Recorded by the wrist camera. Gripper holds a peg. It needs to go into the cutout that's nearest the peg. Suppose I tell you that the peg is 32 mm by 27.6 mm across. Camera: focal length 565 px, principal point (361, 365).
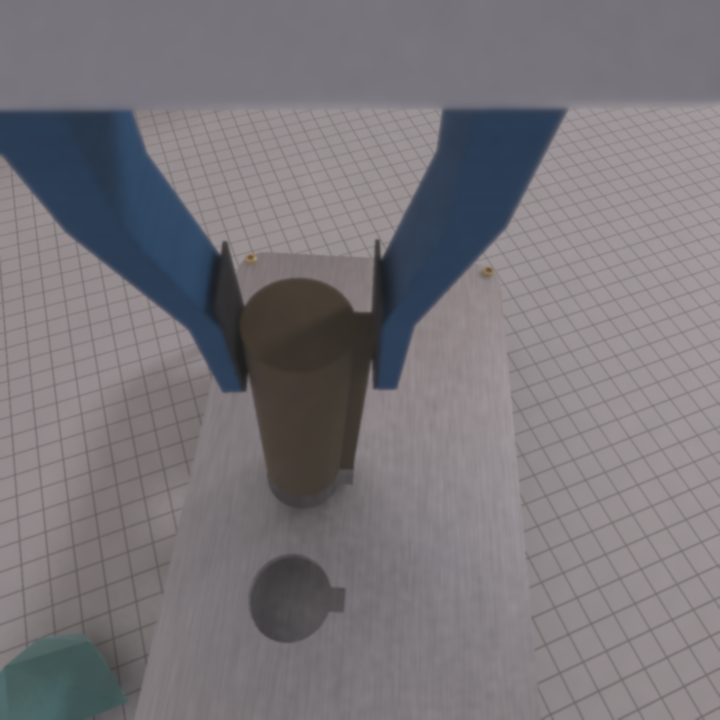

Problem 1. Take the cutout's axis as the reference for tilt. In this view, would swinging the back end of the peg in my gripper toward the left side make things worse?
No
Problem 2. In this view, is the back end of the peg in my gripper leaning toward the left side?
No
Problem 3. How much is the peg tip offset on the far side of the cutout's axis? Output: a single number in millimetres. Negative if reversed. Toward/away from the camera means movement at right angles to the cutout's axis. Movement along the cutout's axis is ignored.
1.7
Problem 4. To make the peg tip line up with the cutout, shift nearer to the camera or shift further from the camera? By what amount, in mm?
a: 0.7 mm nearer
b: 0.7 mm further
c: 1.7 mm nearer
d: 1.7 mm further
c
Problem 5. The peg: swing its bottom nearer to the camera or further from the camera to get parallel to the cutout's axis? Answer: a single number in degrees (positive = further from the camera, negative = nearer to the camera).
-1
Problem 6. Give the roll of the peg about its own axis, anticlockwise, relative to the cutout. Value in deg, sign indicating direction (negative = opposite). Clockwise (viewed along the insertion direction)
5
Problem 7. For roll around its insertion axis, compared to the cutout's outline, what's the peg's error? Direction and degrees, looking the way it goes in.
Counterclockwise 5°
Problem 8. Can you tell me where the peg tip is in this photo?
(303, 460)
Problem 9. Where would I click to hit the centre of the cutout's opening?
(304, 472)
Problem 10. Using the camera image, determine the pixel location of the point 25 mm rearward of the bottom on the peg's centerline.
(302, 431)
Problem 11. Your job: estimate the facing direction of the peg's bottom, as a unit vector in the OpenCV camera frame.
[-0.07, 0.52, 0.85]
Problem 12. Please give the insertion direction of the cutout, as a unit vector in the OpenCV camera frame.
[-0.02, 0.53, 0.85]
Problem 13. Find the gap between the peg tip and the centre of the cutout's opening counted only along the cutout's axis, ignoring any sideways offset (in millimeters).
7.6
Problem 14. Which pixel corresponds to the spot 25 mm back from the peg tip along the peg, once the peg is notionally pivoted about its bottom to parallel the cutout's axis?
(298, 431)
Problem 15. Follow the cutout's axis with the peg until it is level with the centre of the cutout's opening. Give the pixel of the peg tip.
(305, 467)
